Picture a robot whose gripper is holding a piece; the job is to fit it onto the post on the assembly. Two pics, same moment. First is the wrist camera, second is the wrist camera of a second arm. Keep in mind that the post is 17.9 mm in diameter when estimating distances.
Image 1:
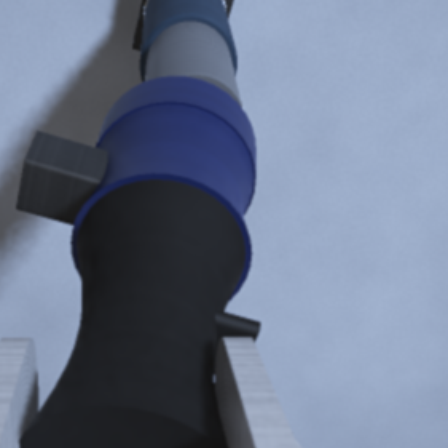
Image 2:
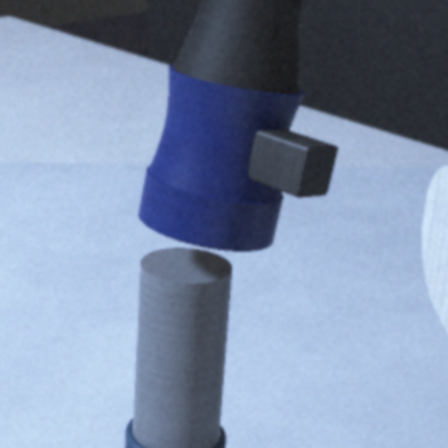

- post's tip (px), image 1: [193, 128]
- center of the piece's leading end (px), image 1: [176, 152]
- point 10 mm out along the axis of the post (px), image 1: [194, 149]
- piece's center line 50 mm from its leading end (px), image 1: [143, 358]
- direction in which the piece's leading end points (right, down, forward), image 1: [0.13, -0.68, 0.72]
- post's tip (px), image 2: [186, 264]
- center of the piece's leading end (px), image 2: [205, 228]
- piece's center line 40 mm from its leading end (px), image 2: [249, 18]
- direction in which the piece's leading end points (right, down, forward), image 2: [-0.18, 0.95, 0.25]
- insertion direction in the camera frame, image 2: [-0.04, 0.95, 0.31]
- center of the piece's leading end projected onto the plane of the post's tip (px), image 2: [202, 266]
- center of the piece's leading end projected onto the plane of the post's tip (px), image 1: [176, 135]
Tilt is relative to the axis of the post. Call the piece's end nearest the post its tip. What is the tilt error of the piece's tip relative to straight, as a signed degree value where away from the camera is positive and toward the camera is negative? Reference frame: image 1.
-7°
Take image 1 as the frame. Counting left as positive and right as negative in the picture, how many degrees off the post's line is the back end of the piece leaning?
5°
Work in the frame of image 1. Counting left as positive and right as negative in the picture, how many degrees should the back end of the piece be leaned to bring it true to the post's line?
-5°
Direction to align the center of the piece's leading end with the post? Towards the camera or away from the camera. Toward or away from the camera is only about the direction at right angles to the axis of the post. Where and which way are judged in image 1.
towards
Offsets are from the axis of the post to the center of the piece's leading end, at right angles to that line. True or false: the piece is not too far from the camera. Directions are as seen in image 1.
False
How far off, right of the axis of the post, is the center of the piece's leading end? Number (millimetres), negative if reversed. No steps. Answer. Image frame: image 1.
-3
